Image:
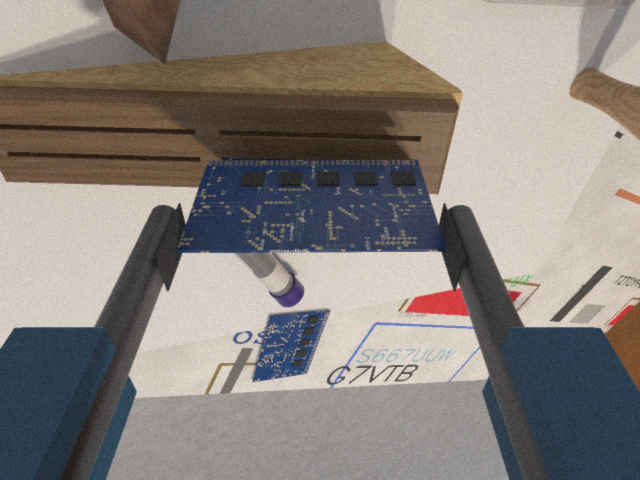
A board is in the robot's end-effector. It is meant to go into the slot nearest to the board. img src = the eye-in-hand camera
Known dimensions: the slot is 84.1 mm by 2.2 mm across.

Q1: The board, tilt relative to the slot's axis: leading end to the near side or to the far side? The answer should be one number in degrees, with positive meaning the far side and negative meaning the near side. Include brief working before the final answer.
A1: If it were straight, the board would be seen about 30° from end-on
It's seen about 32° from end-on
Its rear end leans 32 - 30 = 2° to the far side, so its leading end points to the near side
=> -2
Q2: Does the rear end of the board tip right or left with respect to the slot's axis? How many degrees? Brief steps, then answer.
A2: Leading end at (313, 161)
50 mm back along its center line: (311, 246)
If it were straight, that would be at (308, 243)
The difference has a component of 3.4 px right
At about 3.19 px/mm, that's 3.4 / 3.19 = 1.1 mm
Its rear end leans asin(1.1 / 50) = 1° that way, so its leading end points left
=> 1° right
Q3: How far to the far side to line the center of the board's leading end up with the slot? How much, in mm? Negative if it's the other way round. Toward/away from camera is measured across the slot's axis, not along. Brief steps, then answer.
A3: Leading end at (313, 161), slot at (319, 136)
Gap along the axis ≈ 13.5 mm
Pushed straight in, it lands at (314, 145)
Its miss has a component of 9.5 px to the far side
Scale that way ≈ 2.16 px/mm
Offset = 9.5 / 2.16 = 4.4 mm
=> -4.4
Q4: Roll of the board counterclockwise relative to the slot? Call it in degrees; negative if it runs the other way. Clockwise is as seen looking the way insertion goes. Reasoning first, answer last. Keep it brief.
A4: Across its leading end, its midline runs from (213, 161) to (412, 161)
Matched to the slot, that would run from (213, 159) to (412, 163)
So it's rolled about 1° counterclockwise
=> +1
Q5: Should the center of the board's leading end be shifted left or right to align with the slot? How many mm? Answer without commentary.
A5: 2.3 mm right
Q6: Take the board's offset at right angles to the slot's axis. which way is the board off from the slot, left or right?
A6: left
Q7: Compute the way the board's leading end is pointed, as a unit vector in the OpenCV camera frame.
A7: [-0.01, -0.67, 0.75]
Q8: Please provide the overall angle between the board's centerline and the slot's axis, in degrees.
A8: 2
